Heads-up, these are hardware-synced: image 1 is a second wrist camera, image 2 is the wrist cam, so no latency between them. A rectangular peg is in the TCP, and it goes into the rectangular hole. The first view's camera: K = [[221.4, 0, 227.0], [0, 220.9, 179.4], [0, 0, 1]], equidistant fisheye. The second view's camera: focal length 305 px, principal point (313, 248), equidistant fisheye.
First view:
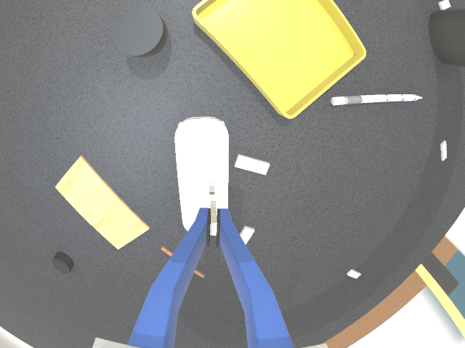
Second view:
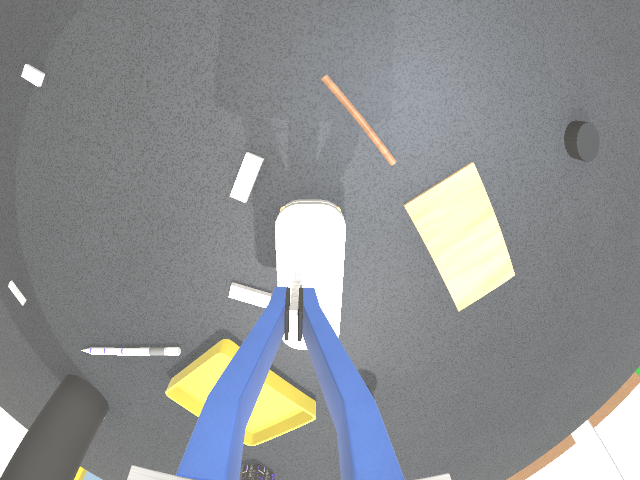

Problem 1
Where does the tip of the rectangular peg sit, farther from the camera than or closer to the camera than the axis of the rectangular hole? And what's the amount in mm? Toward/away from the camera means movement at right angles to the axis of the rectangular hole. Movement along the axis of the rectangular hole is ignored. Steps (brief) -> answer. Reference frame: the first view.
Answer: The first view: leading end at (212, 206), rectangular hole at (211, 188)
The second view: leading end at (296, 288), rectangular hole at (298, 280)
Let g be the gap along the axis, d the offset away from the first view's camera, and s the offset to the right in the first view
s ≈ 0.2 mm
In the first view it looks 14.1 mm out along the axis: 0.47 g + 0.88 d = 14.1
In the second view it looks 4.8 mm out along the axis: 0.5 g - 0.86 d + 0.11 s = 4.8
Solving: g = 19.3 mm, d = 5.7 mm
Final answer: 5.7 mm farther
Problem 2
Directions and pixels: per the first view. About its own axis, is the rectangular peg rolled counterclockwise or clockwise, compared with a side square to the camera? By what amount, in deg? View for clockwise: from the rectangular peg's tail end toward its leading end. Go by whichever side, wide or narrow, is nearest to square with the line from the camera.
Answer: 4 degrees clockwise
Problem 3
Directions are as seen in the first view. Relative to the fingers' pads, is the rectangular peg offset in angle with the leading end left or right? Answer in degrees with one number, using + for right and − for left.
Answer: -3
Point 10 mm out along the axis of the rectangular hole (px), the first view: (212, 194)
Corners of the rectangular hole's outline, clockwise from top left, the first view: (209, 182), (214, 182), (214, 194), (209, 194)
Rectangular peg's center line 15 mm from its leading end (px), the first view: (213, 217)
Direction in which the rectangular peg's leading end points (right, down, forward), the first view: [-0.08, -0.43, 0.90]
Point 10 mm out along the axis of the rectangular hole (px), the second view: (298, 288)
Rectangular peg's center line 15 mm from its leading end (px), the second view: (294, 303)
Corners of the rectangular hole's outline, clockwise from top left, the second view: (295, 272), (302, 273), (302, 288), (295, 288)
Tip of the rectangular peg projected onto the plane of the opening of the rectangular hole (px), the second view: (298, 272)
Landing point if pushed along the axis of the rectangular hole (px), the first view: (212, 194)
